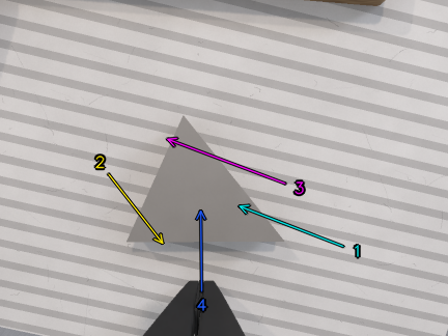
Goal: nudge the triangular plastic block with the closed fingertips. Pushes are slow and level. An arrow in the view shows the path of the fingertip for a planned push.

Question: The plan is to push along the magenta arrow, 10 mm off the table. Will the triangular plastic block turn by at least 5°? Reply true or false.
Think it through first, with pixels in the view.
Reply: The push goes from (285, 183) to (167, 139).
In the view, it goes mostly left.
The center of mass is at (199, 198).
The push's line passes above the center of mass.
Pushing left, above the center of mass, turns it counterclockwise.
Answer: true
